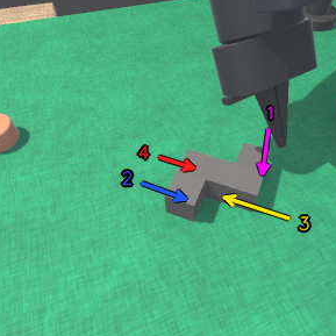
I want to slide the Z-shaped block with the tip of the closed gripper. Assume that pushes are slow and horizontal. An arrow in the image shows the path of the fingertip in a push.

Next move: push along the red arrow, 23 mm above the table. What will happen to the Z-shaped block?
It slides along with almost no turn.

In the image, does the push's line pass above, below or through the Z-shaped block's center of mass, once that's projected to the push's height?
Through it

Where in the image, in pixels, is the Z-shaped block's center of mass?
(219, 180)

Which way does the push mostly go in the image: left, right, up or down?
right
